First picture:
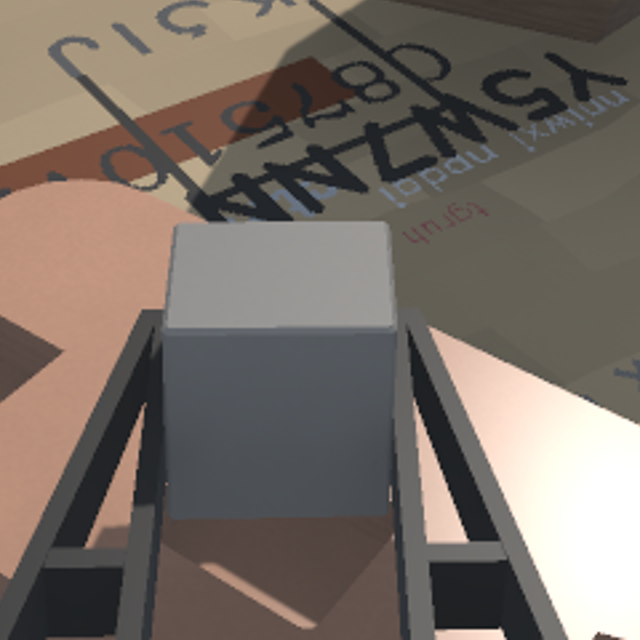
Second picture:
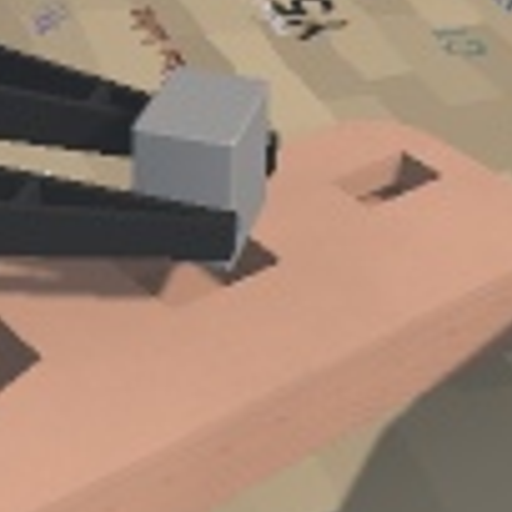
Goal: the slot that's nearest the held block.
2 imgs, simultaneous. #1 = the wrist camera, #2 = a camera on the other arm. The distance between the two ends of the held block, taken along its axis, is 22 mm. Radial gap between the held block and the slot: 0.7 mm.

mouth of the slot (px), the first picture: (270, 517)
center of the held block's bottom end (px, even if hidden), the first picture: (279, 457)
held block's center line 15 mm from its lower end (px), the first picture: (280, 334)
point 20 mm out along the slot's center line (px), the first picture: (272, 356)
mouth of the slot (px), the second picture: (195, 259)
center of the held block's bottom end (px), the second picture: (201, 228)
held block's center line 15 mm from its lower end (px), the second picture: (202, 144)
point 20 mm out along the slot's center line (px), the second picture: (197, 150)
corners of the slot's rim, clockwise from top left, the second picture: (107, 258), (218, 213), (283, 260), (171, 310)
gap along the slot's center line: 6.7 mm
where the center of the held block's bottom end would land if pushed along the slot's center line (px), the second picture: (200, 263)
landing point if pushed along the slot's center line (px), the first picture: (279, 508)
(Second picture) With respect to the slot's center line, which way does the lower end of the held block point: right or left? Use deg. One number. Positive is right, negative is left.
-0.1
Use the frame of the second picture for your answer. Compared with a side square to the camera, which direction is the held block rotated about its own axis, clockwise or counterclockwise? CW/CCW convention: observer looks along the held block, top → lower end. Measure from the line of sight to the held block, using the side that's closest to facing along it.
clockwise
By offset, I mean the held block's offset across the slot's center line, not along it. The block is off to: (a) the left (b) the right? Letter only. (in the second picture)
b
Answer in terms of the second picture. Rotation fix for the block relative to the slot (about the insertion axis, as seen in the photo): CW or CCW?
CW
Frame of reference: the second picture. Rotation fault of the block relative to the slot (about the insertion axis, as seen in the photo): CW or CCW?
CCW
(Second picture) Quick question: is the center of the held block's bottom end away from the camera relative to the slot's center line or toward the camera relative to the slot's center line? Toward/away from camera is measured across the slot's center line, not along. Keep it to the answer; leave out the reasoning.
toward
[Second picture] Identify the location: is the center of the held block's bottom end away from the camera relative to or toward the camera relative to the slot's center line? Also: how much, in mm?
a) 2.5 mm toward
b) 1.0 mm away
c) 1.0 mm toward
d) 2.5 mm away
c
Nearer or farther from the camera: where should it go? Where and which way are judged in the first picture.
nearer
